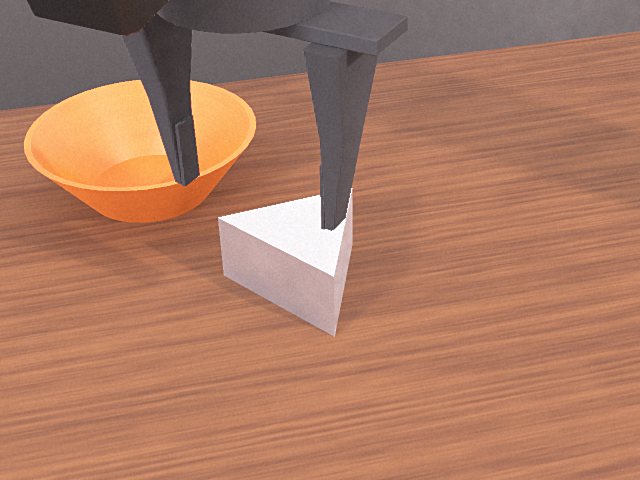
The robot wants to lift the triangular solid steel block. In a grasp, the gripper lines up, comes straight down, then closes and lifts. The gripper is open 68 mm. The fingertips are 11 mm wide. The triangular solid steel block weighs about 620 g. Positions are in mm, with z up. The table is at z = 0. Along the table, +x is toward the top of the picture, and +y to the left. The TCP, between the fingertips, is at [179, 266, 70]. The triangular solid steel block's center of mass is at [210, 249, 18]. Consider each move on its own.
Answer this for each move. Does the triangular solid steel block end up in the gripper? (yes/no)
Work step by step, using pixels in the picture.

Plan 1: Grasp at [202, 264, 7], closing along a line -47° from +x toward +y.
Open fingertips: [216, 314] and [322, 253]
Their height above the table: 7 mm
Way in: a finger hits the triangular solid steel block at [316, 202].
Answer: no

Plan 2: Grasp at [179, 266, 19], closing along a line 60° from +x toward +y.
Open fingertips: [203, 273] and [329, 317]
Their height above the table: 19 mm
Way in: clear.
Between the pads: nothing. They close 3 mm to the side of it.
Answer: no
